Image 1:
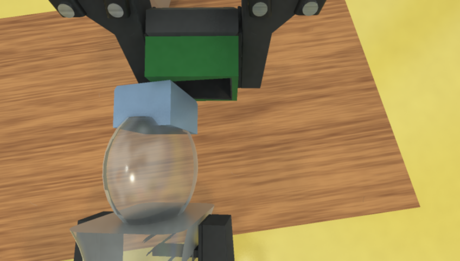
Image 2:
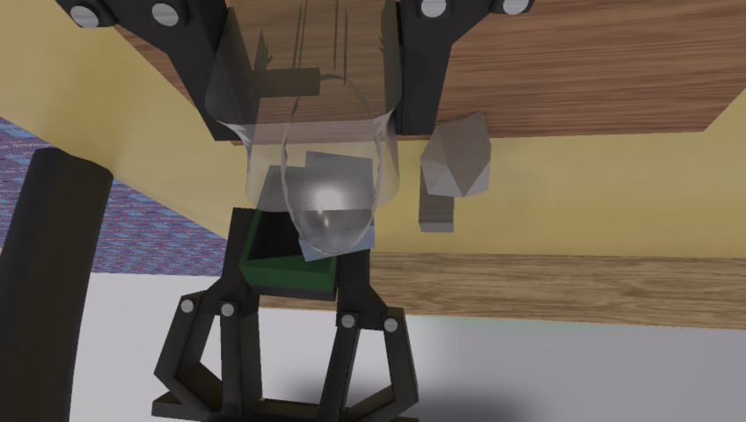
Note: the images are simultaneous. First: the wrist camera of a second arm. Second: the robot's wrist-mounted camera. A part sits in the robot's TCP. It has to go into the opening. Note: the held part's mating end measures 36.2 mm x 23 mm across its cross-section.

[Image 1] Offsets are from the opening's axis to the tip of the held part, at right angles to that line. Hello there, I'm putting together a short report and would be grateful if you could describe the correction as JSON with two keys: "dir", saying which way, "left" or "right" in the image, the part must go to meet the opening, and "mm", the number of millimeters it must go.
{"dir": "right", "mm": 16.3}
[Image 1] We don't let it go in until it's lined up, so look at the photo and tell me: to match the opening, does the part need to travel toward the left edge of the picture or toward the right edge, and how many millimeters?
Toward the right edge, 16.3 mm
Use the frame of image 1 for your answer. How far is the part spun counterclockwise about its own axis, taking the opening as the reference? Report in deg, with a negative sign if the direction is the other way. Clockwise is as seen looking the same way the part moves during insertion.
7
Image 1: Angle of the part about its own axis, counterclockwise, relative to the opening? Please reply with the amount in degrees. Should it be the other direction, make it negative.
7
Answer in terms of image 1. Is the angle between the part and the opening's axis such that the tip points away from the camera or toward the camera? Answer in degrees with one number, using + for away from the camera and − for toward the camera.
2
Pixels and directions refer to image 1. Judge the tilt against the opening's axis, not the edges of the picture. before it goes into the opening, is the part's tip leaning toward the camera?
no
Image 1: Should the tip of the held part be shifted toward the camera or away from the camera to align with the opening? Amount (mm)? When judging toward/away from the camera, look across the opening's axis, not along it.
toward, 3.1 mm
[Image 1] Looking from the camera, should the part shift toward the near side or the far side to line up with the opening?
Near side
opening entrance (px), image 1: (199, 91)
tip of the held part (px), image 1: (158, 92)
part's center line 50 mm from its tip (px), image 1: (156, 219)
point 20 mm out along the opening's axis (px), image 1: (199, 140)
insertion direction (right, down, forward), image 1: [0.00, -1.00, 0.08]
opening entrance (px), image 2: (296, 214)
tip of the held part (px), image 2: (342, 217)
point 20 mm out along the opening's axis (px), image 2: (286, 179)
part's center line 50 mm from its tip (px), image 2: (324, 114)
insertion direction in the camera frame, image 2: [0.03, 0.57, 0.82]
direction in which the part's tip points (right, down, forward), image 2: [0.03, 0.55, 0.83]
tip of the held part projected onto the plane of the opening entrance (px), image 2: (342, 218)
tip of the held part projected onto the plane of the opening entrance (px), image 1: (158, 91)
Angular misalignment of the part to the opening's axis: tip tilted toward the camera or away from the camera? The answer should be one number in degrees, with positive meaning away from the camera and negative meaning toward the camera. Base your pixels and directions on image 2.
1
